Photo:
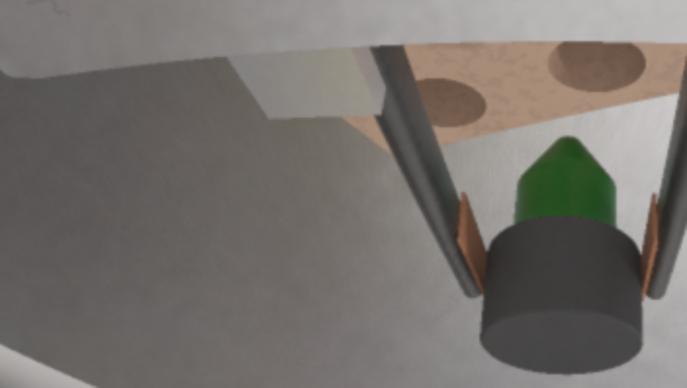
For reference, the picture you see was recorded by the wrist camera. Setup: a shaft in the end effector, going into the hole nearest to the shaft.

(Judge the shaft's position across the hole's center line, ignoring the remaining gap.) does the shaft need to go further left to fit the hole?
no
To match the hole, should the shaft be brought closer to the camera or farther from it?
Closer
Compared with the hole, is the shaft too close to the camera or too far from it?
Too far
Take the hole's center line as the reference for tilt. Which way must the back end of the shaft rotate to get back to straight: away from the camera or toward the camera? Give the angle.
Away from the camera, 9.5°
